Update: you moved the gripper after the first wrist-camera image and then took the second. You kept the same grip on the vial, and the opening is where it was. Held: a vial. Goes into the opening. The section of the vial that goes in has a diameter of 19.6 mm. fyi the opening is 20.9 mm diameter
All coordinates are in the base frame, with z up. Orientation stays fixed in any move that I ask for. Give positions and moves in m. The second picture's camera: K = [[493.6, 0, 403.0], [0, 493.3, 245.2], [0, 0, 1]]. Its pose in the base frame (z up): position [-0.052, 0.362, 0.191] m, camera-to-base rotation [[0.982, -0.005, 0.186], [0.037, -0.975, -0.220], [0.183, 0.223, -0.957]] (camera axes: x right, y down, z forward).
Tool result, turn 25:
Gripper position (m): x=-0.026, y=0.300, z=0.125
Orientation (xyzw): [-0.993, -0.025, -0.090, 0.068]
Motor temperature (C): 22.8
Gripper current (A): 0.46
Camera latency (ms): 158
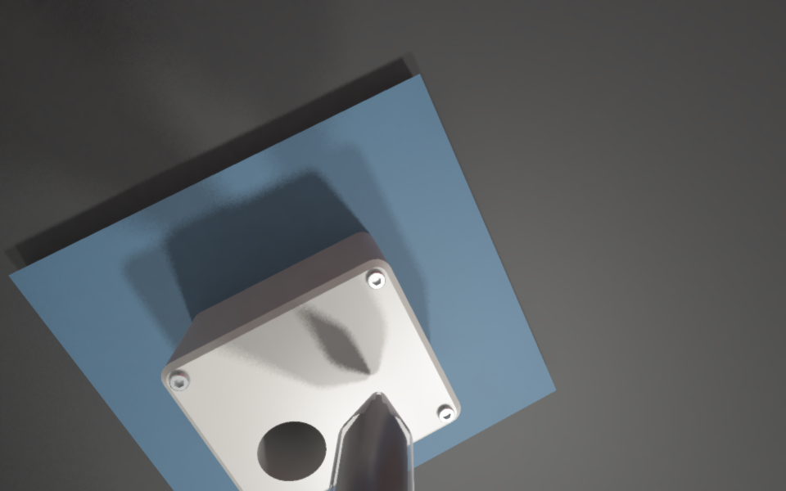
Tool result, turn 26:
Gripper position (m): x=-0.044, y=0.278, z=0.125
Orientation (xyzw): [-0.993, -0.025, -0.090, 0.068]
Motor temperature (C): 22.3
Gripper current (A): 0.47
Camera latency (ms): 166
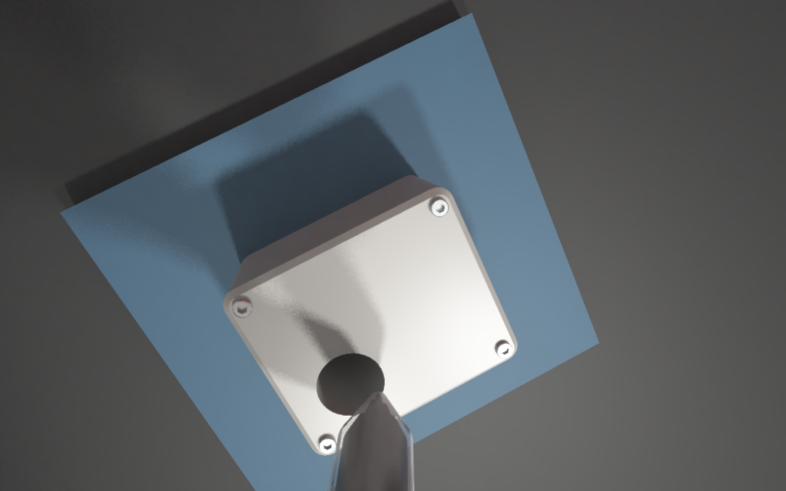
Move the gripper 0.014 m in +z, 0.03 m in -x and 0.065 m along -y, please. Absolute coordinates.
x=-0.074, y=0.213, z=0.139

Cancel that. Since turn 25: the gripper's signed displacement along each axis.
x=-0.018, y=-0.022, z=0.000

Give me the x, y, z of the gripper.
x=-0.044, y=0.278, z=0.125
